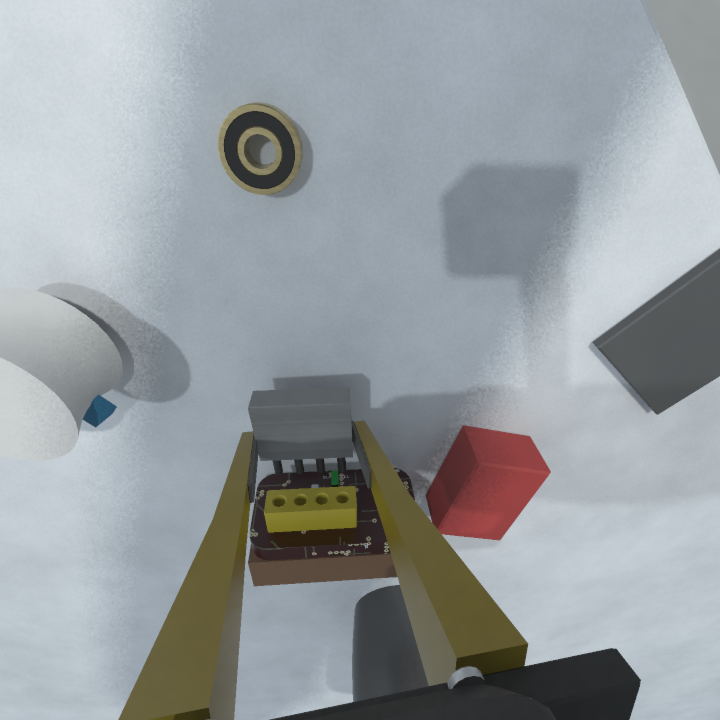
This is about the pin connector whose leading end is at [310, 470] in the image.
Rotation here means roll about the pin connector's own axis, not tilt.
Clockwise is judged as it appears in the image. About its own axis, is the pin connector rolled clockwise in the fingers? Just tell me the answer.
Yes
